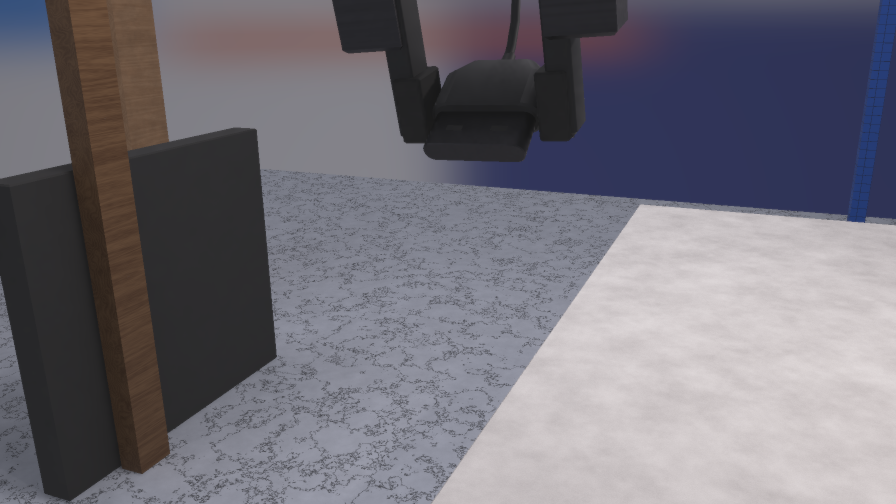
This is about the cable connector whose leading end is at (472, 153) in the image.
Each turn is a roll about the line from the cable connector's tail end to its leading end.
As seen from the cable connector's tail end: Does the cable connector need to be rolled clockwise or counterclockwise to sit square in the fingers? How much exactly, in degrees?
Clockwise, 2°
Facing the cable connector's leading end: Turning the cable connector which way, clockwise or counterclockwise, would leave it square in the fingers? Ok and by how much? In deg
Counterclockwise, 2°
